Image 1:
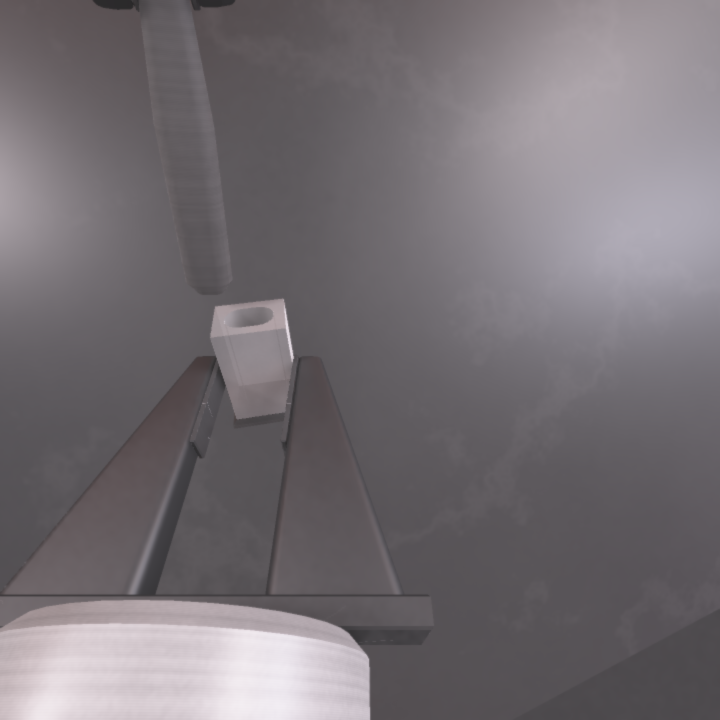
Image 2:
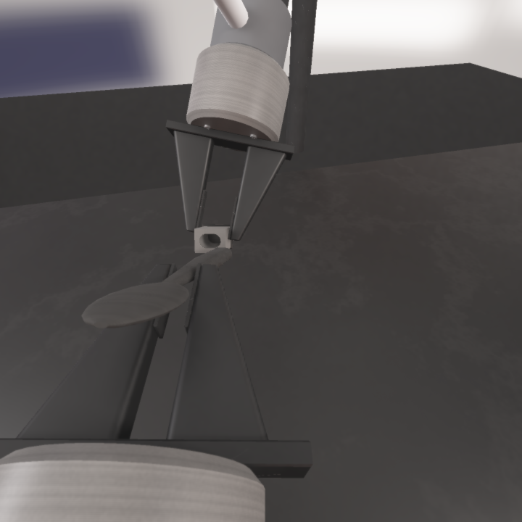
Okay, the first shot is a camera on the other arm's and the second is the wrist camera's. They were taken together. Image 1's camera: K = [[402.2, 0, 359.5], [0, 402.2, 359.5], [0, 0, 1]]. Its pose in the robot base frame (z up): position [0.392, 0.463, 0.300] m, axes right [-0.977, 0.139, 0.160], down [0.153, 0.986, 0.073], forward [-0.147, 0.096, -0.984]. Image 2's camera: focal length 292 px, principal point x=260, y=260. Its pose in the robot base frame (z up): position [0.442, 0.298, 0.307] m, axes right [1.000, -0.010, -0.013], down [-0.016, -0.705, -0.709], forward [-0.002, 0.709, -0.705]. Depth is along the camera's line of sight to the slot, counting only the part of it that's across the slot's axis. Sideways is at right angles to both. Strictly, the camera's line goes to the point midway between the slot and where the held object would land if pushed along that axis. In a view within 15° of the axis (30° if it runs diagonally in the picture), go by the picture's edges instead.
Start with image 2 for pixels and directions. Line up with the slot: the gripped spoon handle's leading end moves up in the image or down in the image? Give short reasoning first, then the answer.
Leading end at x=223, y=253, slot at x=209, y=241
Gap along the axis ≈ 6.3 mm
Pushed straight in, it lands at x=224, y=251
Its miss has a component of 10.8 px down in the image
Scale that way ≈ 1.38 px/mm
Offset = 10.8 / 1.38 = 7.8 mm
Answer: up

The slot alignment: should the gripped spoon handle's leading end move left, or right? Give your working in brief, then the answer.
Leading end at x=223, y=253, slot at x=209, y=241
Gap along the axis ≈ 6.3 mm
Pushed straight in, it lands at x=224, y=251
Its miss has a component of 14.6 px right
Scale that way ≈ 1.39 px/mm
Offset = 14.6 / 1.39 = 10.5 mm
Answer: left
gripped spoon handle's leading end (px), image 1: x=211, y=290
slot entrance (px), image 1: x=249, y=316
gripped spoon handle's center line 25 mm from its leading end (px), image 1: x=198, y=210
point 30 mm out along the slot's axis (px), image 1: x=226, y=222
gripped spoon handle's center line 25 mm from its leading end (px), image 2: x=214, y=258
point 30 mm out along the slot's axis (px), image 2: x=201, y=246
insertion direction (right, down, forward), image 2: [0.00, -0.17, 0.99]
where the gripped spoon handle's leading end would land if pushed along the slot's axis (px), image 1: x=216, y=307

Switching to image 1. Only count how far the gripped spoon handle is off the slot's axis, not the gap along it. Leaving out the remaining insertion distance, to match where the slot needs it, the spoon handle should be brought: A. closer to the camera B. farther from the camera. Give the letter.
A

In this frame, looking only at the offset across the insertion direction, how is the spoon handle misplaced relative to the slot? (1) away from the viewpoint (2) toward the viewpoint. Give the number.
1
